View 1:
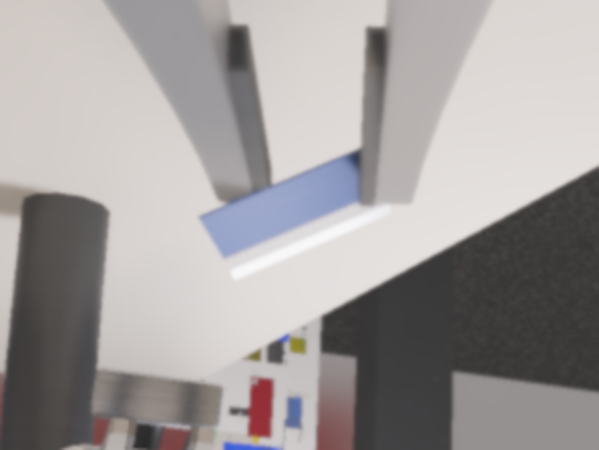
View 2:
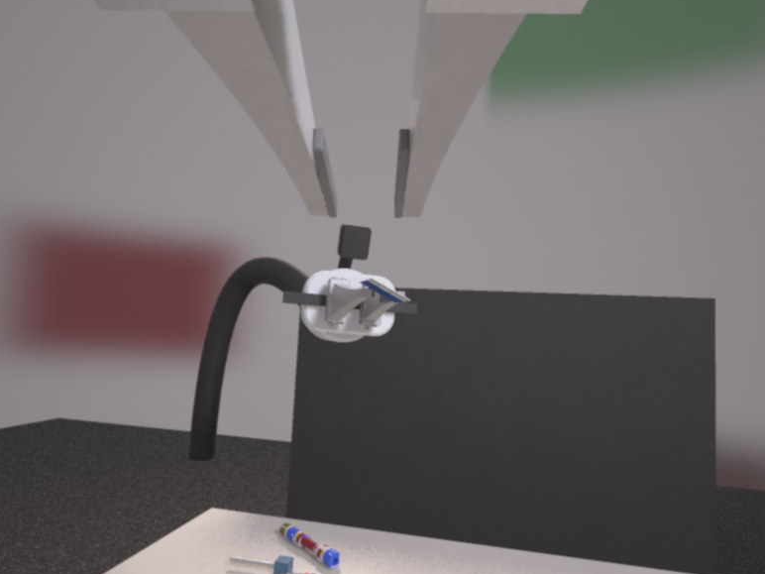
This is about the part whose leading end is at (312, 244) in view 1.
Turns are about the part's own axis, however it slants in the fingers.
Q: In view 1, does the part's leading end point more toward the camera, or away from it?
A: away

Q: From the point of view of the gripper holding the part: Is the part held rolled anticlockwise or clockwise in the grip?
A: anticlockwise

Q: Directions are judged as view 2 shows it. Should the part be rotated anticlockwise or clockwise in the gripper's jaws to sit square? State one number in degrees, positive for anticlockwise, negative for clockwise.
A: 23

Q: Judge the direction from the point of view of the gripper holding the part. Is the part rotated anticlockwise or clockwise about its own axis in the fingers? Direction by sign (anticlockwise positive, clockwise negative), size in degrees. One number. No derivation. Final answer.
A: 23

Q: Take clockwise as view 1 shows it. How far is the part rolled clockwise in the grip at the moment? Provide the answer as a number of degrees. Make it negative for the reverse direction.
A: -23
